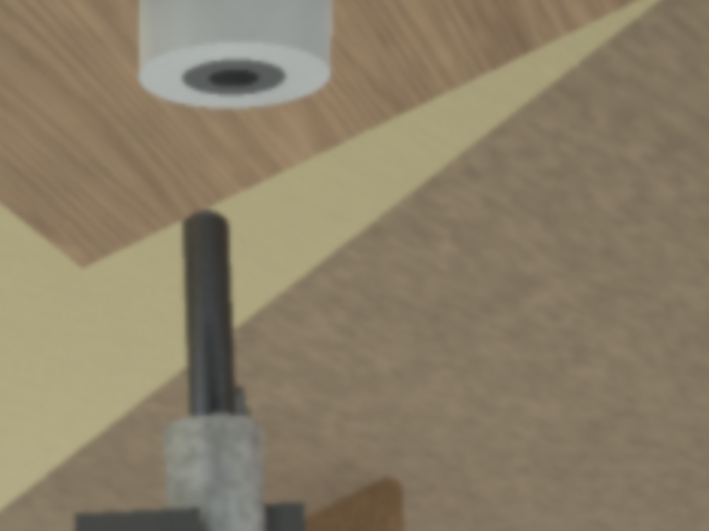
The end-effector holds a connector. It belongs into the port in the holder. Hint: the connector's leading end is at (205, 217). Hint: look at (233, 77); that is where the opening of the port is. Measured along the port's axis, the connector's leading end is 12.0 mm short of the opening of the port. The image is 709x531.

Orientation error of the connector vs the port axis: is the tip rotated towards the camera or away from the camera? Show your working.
If it were straight, the connector would be seen about 78° from end-on
It's seen about 64° from end-on
Its rear end leans 78 - 64 = 14° towards the camera, so its tip points away from the camera
So: Away

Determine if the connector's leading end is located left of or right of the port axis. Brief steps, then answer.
Tip at (205, 217), port at (233, 77)
Gap along the axis ≈ 12.0 mm
Pushed straight in, it lands at (207, 65)
Its miss has a component of 26.5 px left
Scale that way ≈ 12.03 px/mm
Offset = 26.5 / 12.03 = 2.2 mm
So: Left

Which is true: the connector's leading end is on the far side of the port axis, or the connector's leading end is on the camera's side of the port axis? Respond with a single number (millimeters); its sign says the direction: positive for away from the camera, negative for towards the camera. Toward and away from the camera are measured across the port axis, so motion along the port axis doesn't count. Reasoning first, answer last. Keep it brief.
Tip at (205, 217), port at (233, 77)
Gap along the axis ≈ 12.0 mm
Pushed straight in, it lands at (207, 65)
Its miss has a component of 12.8 px towards the camera
Scale that way ≈ 4.19 px/mm
Offset = 12.8 / 4.19 = 3.1 mm
So: -3.1

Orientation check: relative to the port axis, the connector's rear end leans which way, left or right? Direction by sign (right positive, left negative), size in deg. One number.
3

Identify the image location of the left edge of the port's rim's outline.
(207, 78)

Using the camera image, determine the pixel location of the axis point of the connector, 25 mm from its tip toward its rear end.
(216, 512)

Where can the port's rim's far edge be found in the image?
(233, 86)
